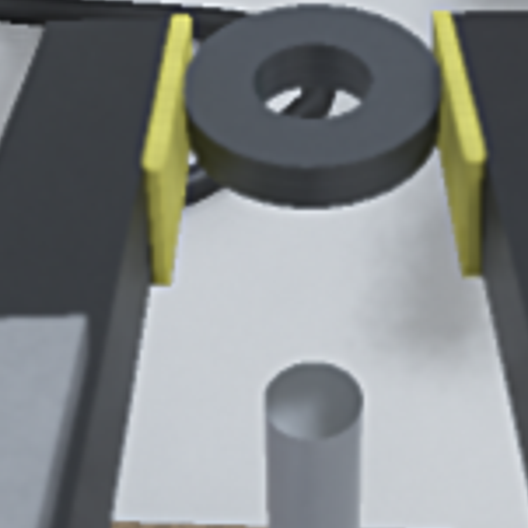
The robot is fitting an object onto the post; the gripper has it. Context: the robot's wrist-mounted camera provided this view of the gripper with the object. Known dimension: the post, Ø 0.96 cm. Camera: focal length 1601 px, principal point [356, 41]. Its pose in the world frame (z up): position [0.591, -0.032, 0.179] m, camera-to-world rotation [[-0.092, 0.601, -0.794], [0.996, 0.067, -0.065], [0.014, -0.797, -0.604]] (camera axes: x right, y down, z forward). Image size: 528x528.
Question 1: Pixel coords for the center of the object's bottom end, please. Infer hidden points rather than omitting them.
[313, 124]
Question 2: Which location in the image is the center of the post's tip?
[313, 399]
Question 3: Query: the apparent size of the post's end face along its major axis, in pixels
100 px
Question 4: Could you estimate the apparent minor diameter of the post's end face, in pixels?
78 px
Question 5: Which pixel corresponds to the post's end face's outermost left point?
[263, 400]
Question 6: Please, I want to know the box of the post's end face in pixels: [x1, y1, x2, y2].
[263, 361, 363, 439]
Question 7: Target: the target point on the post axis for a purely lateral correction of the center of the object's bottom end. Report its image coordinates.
[312, 202]
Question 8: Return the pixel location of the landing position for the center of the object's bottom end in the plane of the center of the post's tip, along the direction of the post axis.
[314, 318]
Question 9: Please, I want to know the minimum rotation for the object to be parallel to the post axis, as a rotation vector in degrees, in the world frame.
[-1, 0, 0]
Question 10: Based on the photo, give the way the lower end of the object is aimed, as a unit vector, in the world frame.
[-0.01, 0.02, -1.00]
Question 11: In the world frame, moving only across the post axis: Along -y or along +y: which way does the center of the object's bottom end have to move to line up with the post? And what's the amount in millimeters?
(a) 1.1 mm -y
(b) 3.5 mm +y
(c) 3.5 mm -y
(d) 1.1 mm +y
d
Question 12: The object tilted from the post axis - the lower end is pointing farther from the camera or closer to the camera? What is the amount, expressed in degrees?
0°
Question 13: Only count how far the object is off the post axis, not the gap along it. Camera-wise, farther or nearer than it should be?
Farther
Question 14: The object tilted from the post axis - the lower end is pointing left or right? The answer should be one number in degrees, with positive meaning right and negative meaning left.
+1
